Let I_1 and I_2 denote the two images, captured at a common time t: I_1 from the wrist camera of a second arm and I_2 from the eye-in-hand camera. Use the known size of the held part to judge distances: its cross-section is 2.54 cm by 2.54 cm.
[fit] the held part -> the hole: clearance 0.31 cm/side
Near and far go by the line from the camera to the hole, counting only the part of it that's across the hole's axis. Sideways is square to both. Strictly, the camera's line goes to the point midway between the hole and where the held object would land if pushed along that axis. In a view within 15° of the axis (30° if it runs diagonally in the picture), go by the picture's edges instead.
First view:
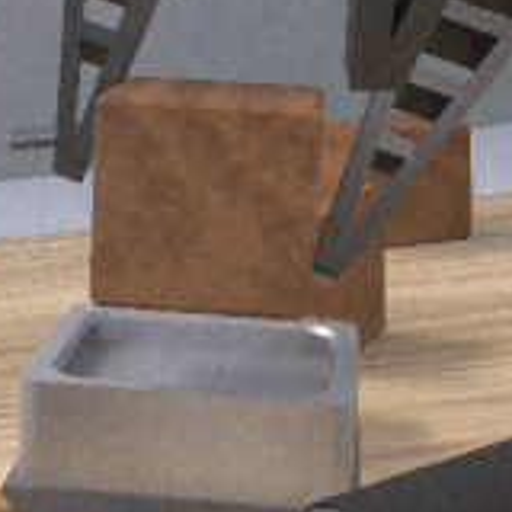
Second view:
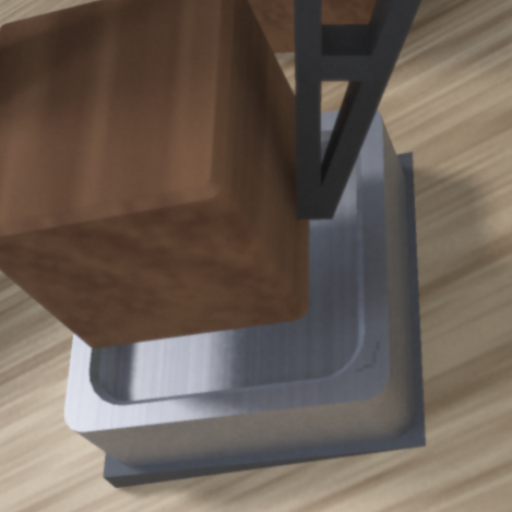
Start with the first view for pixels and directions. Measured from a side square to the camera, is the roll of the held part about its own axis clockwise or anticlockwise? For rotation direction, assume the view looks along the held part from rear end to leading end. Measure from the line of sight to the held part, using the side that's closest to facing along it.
Clockwise

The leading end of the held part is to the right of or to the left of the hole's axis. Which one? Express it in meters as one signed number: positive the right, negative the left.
0.000

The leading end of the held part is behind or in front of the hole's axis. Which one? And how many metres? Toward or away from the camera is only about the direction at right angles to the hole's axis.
0.001 m in front
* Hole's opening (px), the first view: (201, 348)
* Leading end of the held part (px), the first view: (206, 291)
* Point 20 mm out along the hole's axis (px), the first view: (209, 188)
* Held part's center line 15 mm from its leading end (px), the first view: (212, 169)
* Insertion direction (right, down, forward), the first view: [-0.05, 0.97, 0.22]
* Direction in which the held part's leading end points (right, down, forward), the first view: [-0.04, 0.97, 0.22]
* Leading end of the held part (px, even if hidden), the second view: (202, 235)
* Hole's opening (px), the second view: (225, 263)
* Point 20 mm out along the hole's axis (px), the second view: (151, 167)
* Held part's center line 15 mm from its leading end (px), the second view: (142, 157)
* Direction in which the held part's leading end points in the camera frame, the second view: [0.31, 0.42, 0.85]
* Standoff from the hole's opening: 0.007 m
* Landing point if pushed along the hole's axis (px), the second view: (227, 268)
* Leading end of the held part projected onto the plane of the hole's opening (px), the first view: (203, 349)
